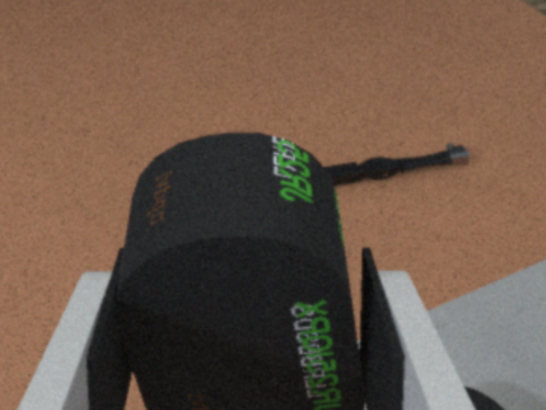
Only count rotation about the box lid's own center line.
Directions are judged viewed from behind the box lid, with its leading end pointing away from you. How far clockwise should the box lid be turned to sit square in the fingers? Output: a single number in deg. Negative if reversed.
8.7
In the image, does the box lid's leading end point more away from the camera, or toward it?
away
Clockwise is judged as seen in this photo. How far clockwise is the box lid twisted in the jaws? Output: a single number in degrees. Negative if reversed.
-8.7
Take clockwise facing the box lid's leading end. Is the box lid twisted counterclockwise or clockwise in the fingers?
clockwise
